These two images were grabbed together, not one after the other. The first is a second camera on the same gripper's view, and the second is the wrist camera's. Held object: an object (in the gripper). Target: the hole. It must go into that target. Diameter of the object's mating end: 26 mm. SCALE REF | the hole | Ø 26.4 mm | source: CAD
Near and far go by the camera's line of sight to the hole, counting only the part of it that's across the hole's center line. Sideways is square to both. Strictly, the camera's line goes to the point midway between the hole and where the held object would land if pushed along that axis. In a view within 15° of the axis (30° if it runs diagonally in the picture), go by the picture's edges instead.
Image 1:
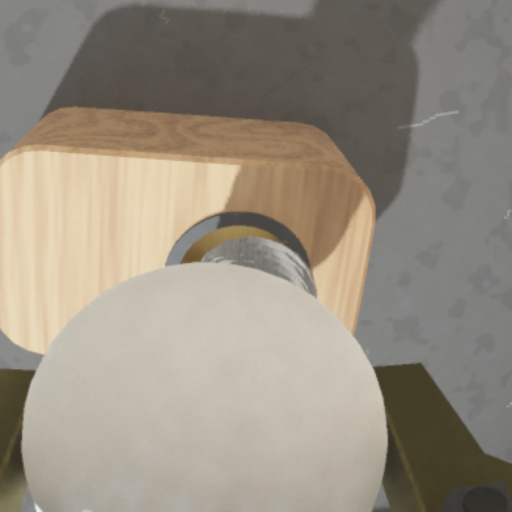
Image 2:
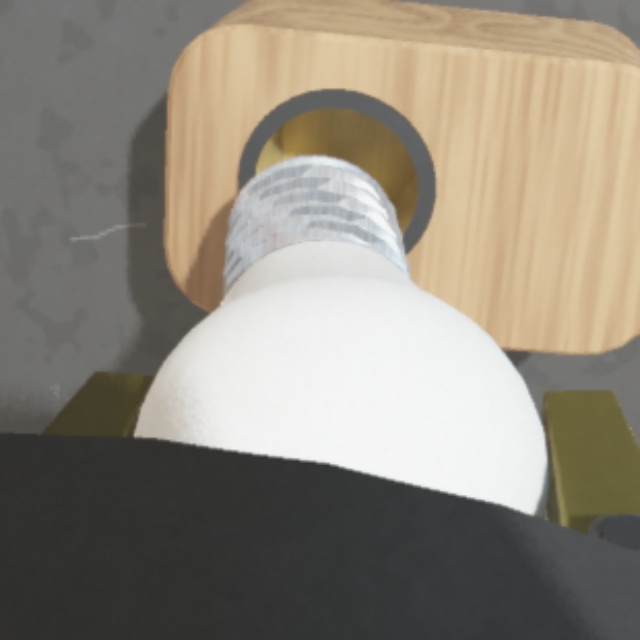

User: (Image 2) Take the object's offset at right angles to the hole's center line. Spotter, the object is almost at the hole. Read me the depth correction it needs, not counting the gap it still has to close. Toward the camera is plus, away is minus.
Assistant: +3.2 mm

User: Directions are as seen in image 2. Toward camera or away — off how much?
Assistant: 3.2 mm away from the camera.

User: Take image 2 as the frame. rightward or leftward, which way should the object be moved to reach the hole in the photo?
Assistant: rightward

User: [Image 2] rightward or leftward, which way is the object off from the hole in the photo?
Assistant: leftward

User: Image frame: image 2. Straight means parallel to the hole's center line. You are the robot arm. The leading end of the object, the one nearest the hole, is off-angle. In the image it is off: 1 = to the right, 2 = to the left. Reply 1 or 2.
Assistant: 2

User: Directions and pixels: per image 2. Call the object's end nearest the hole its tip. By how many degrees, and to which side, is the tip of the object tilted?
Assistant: 13° to the left

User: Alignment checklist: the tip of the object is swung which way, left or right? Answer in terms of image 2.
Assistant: left

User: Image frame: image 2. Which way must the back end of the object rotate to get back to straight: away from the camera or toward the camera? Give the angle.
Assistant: Toward the camera, 4°
